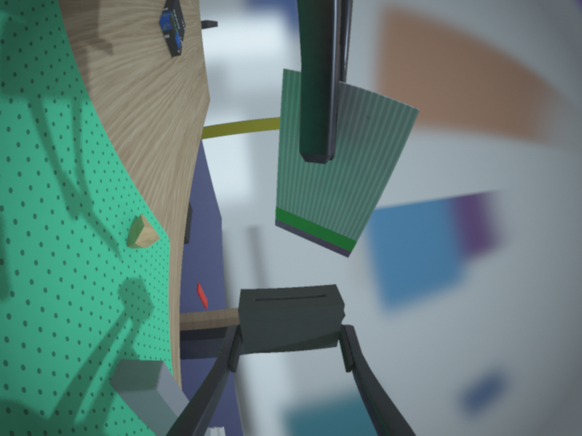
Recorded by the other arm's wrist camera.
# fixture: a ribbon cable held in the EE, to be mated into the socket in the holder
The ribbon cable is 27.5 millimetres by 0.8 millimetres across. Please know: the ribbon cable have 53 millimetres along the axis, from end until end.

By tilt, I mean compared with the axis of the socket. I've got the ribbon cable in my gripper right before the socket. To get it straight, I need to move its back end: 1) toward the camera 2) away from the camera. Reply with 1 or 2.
2
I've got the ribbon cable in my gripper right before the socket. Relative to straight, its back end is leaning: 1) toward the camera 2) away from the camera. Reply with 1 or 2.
1
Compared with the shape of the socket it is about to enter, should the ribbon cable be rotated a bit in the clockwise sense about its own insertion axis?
No
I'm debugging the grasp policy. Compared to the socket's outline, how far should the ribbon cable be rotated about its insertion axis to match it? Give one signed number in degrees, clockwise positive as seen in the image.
-30°
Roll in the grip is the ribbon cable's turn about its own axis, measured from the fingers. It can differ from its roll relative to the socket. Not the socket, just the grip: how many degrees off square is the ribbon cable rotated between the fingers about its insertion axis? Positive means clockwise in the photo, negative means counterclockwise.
4°
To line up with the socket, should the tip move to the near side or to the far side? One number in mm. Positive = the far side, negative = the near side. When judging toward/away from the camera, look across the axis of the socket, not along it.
1
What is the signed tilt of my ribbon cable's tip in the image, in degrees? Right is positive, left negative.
-5°
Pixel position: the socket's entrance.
(290, 297)
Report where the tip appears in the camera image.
(311, 240)
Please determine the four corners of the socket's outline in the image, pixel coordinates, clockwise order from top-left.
(254, 297), (325, 293), (326, 296), (254, 300)
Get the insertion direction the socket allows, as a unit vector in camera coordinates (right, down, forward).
[-0.01, 0.94, 0.34]
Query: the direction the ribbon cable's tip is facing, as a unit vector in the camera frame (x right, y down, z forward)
[-0.07, 0.61, 0.79]
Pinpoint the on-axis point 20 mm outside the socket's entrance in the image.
(290, 253)
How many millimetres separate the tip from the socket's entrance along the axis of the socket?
26 mm
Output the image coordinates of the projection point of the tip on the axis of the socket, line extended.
(290, 238)
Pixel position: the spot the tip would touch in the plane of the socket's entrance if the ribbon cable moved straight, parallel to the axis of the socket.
(308, 300)
